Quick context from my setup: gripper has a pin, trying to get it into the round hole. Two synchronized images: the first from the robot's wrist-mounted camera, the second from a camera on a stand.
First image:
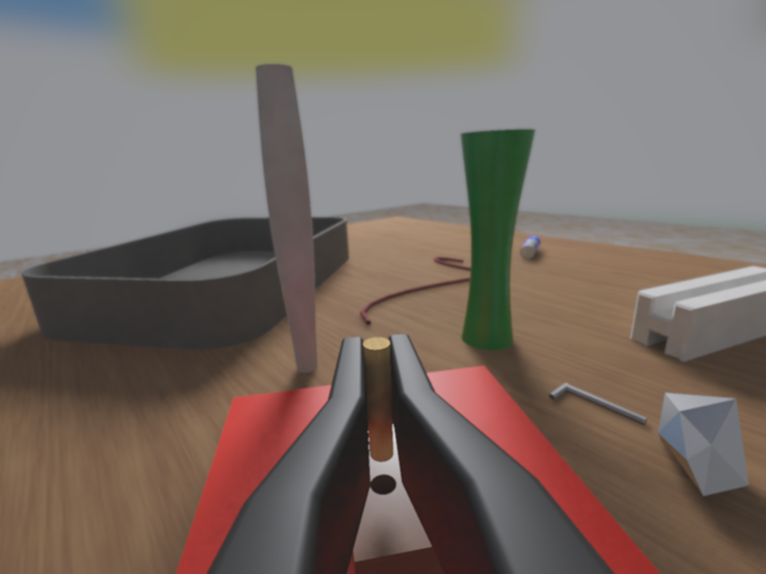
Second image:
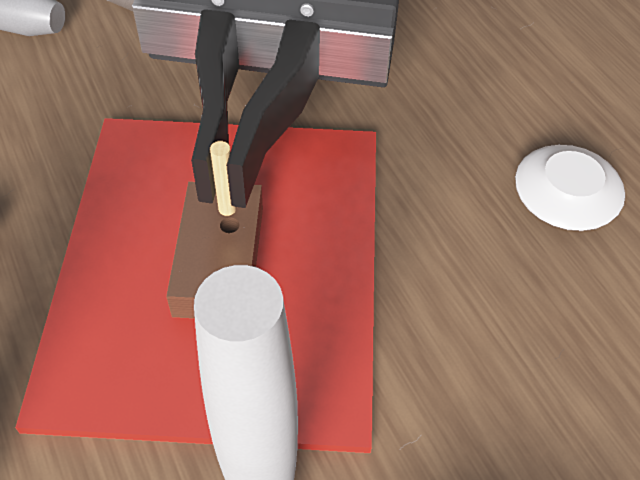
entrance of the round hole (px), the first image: (383,484)
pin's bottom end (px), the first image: (381,453)
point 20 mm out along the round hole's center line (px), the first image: (380,422)
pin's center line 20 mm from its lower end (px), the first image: (378,387)
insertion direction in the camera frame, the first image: [0.04, 0.95, 0.31]
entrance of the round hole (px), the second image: (229,225)
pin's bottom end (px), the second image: (227,208)
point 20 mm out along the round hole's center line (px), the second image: (225,191)
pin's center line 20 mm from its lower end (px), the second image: (222,172)
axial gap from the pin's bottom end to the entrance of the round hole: 10 mm
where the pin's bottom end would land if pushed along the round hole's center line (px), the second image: (229,225)
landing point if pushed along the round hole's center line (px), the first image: (383,484)
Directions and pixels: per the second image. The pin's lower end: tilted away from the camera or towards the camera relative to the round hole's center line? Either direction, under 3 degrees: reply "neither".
neither
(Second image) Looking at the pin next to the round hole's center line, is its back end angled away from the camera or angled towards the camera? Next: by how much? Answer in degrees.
0 degrees
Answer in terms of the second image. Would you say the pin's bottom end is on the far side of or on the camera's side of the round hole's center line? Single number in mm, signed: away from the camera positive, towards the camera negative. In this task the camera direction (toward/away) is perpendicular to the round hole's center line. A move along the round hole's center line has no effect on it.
0
